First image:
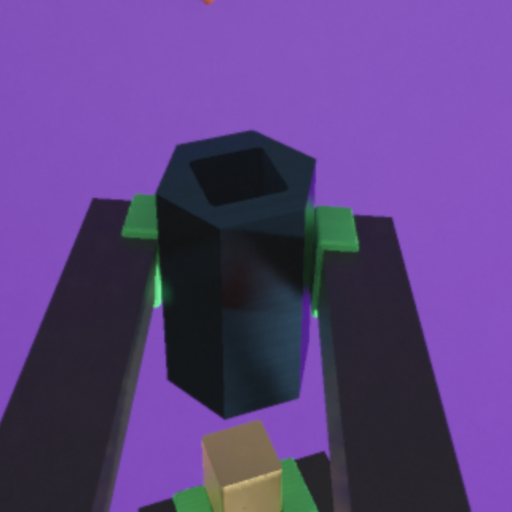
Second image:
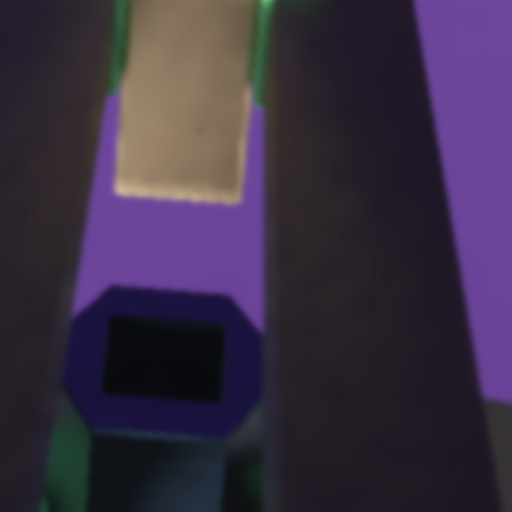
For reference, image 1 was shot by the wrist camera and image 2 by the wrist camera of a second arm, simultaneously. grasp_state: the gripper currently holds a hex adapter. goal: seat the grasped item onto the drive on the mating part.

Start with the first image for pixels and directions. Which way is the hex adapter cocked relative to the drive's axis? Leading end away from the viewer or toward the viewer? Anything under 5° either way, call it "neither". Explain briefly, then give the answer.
If it were straight, the hex adapter would be seen about 44° from end-on
It's seen about 44° from end-on
Its back end leans 44 - 44 = 0°
Answer: neither
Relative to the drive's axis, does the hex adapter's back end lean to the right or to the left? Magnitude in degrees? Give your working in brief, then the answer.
Leading end at (239,361)
30 mm back along its center line: (238,232)
If it were straight, that would be at (238,232)
The difference has a component of 0.3 px to the right
At about 5.98 px/mm, that's 0.3 / 5.98 = 0.1 mm
Its back end leans asin(0.1 / 30) = 0° that way
Answer: 0°
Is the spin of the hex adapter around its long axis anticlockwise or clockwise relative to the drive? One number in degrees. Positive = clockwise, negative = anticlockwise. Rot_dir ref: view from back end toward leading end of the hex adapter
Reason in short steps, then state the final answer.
Across its leading end, its midline runs from (171,380) to (304,343)
Matched to the drive, that would run from (171,380) to (304,343)
So it's rolled about 0°
Answer: 0
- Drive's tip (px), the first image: (241,452)
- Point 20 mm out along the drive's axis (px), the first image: (240,379)
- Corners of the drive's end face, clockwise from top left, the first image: (200,436), (260,418), (283,468), (220,488)
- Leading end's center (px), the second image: (164,357)
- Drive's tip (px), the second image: (180,162)
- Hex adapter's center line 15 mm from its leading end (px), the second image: (155,469)
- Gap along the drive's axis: 24.4 mm
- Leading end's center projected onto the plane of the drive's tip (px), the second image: (180,161)
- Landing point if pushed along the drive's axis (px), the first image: (240,451)
